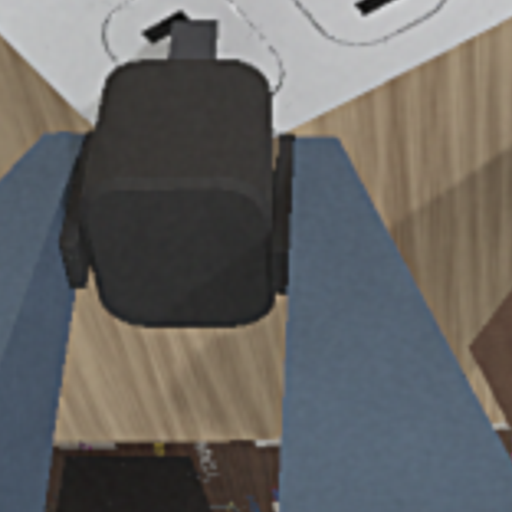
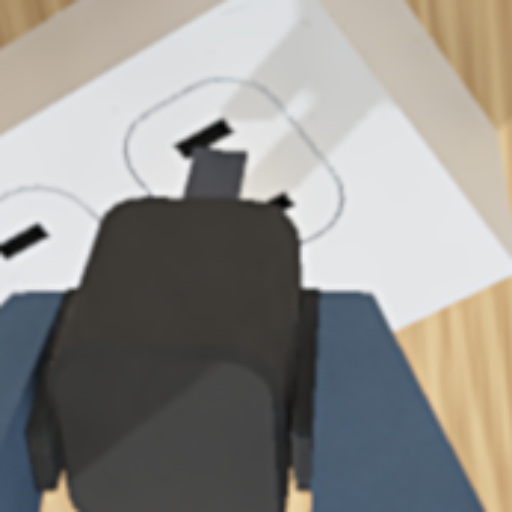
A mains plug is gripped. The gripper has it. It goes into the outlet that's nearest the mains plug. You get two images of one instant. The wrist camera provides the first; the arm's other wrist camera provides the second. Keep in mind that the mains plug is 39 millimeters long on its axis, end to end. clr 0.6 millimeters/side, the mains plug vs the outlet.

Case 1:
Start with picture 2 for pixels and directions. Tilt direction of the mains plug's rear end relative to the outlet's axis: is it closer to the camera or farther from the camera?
Farther
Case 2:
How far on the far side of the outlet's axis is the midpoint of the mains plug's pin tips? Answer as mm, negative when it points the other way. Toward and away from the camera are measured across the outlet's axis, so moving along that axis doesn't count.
1.4
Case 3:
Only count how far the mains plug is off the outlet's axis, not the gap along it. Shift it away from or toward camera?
Toward
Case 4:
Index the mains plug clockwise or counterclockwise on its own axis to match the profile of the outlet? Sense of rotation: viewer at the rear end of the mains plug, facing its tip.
Counterclockwise
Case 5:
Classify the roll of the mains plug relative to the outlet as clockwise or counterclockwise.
Clockwise
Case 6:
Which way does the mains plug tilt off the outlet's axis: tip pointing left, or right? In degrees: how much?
Right, 1 degree
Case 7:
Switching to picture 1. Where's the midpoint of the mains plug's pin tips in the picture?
(198, 59)
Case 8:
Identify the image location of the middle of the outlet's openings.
(193, 56)
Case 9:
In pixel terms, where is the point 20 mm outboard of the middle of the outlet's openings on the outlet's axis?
(180, 150)
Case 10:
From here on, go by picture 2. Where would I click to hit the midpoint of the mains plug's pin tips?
(224, 195)
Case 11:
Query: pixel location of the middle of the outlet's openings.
(235, 175)
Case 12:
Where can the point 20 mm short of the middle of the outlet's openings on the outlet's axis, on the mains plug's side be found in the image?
(217, 283)
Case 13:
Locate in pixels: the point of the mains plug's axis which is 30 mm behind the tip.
(185, 379)
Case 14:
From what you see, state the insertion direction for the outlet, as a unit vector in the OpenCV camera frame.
[0.01, -0.50, 0.86]
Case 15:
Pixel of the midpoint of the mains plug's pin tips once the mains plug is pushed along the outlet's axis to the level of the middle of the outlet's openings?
(226, 184)
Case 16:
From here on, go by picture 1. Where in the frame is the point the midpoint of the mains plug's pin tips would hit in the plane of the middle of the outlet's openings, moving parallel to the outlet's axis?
(200, 49)
